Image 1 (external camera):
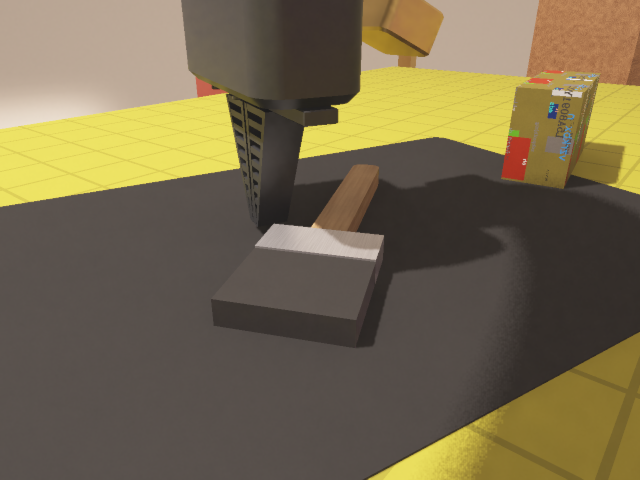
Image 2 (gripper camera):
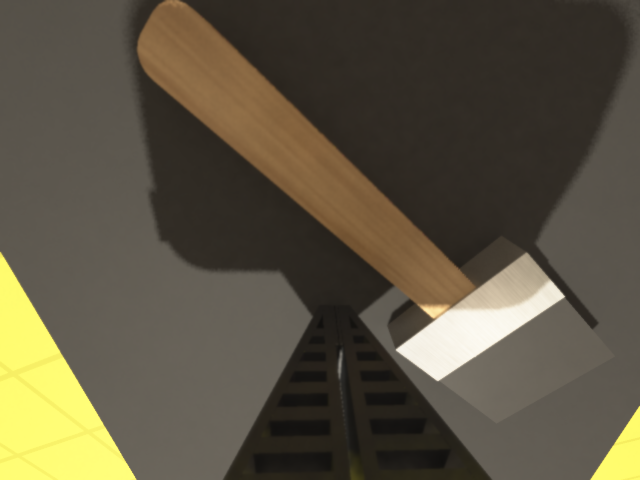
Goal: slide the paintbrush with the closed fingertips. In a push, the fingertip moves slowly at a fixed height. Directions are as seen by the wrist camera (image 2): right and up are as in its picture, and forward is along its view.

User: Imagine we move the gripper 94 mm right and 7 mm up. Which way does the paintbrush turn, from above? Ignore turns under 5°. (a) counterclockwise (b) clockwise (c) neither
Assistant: a

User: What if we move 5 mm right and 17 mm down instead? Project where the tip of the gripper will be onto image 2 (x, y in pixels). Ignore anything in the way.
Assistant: (345, 367)
